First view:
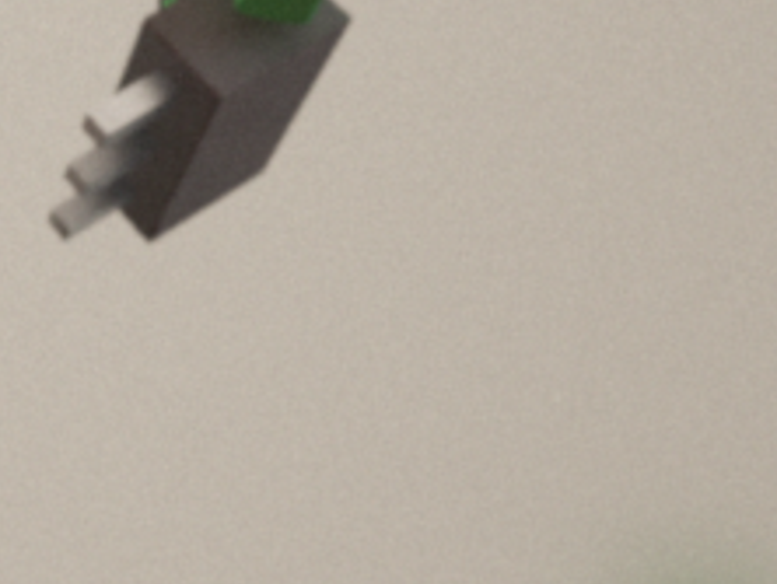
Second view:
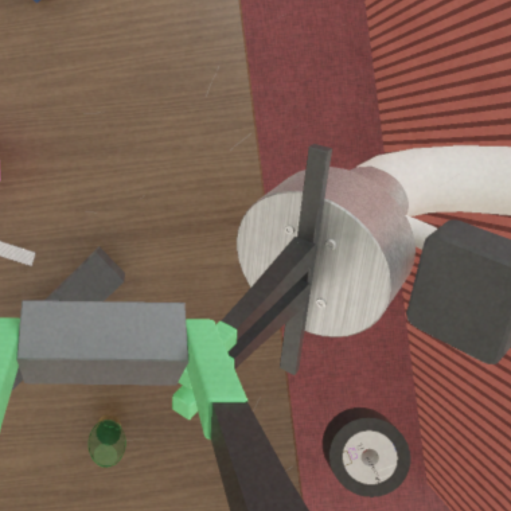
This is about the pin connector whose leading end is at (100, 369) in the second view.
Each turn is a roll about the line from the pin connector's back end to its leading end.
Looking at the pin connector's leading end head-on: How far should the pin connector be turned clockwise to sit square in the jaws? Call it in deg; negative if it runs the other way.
0
